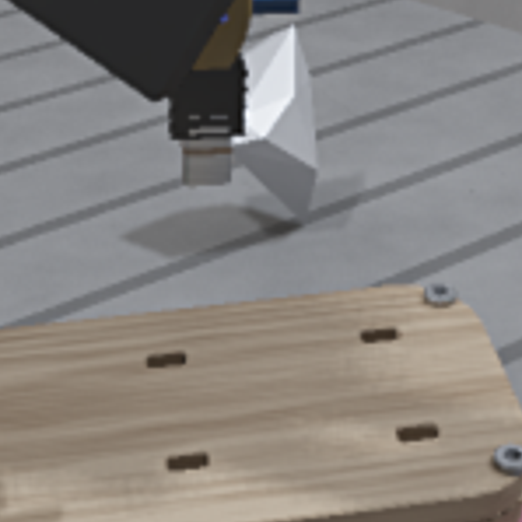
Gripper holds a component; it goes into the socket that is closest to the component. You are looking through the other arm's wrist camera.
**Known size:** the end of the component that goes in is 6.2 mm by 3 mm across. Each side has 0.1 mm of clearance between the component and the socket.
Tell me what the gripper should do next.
Tilt the component's tail end 3° to the left, pivoting on its leading end. Move the component 5 mm to the left and 1 mm toward the viewer. Then slide it straight in.
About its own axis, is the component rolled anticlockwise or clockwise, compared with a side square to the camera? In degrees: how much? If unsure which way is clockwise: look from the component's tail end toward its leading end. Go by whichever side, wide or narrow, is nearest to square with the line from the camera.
Hard to tell from this view: somewhere between 7° clockwise and 22° anticlockwise. A closer look or another angle would help.
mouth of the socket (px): (186, 461)
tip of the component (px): (206, 179)
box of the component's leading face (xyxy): [180, 171, 232, 187]
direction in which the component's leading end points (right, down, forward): [-0.05, 0.69, 0.72]
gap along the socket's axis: 48 mm
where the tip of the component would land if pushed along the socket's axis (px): (216, 456)
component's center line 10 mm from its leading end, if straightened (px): (203, 108)
